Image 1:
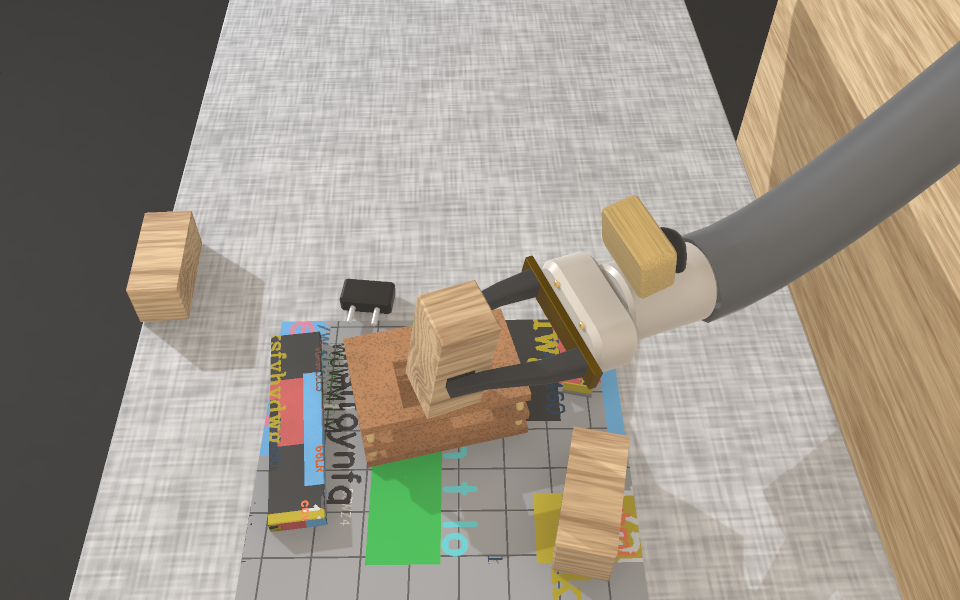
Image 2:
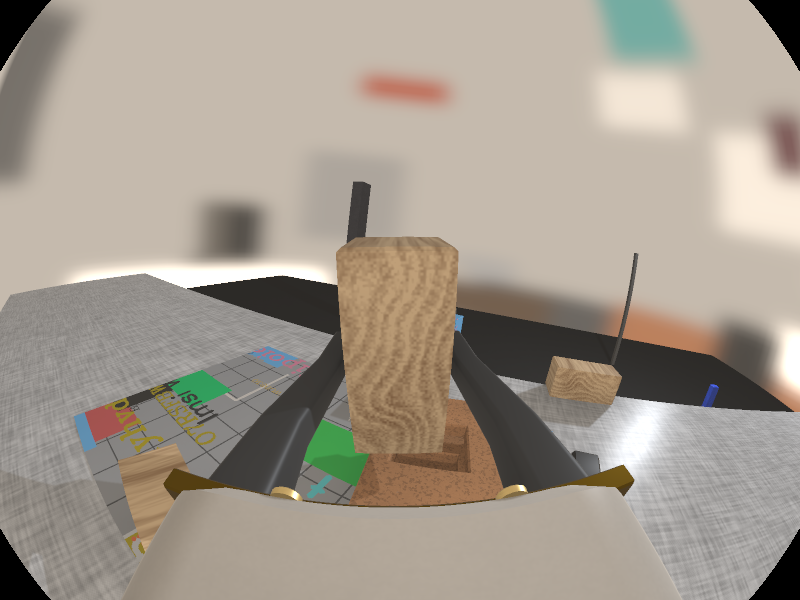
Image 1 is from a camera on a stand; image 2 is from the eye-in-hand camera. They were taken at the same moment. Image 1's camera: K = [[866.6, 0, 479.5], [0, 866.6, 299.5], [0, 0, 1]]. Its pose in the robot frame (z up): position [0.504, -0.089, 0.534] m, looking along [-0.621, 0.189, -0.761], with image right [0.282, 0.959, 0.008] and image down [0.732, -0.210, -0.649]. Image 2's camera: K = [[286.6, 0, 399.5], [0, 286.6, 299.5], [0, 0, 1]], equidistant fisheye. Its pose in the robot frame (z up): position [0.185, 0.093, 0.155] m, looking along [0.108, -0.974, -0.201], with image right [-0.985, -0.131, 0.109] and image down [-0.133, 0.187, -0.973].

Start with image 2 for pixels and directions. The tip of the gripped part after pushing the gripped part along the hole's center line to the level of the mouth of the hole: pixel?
(395, 445)
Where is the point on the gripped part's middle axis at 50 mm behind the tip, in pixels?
(397, 332)
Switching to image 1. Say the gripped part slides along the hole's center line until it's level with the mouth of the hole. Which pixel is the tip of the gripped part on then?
(442, 398)
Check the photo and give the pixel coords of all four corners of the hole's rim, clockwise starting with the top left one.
(393, 362), (447, 352), (460, 395), (404, 407)
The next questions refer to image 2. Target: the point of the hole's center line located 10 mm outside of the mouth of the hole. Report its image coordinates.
(435, 427)
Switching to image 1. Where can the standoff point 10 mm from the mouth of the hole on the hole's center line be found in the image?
(425, 370)
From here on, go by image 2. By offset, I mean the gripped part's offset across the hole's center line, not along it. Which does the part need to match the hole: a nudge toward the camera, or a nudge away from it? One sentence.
It needs a nudge away from the camera.
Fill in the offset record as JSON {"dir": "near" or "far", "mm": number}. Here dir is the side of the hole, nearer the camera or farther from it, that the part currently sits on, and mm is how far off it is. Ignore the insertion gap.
{"dir": "near", "mm": 7.0}
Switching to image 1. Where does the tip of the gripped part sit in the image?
(442, 388)
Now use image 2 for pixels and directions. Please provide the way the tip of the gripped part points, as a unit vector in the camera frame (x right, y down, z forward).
[0.00, 0.95, 0.30]
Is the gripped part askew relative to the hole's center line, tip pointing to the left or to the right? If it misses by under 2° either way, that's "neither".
right
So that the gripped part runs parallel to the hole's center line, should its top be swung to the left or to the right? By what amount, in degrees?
right, 5°
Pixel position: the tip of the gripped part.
(398, 427)
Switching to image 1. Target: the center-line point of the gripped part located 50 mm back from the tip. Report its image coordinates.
(451, 345)
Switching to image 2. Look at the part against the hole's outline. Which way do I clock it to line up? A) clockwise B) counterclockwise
A
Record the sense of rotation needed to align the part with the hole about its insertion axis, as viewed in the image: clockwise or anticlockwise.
clockwise
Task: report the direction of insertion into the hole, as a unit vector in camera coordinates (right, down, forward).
[-0.11, 0.97, 0.20]
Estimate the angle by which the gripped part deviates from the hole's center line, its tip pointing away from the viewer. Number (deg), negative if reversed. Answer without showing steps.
+7
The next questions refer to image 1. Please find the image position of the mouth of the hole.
(426, 379)
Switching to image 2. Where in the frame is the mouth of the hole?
(432, 442)
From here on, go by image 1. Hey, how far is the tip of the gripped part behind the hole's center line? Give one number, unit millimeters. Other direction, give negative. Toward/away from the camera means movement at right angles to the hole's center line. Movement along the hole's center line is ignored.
-16.2
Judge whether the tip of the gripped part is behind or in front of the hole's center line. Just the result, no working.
in front
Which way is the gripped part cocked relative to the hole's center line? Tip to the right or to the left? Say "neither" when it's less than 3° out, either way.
left
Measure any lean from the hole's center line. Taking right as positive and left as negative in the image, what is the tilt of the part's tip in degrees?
-8°
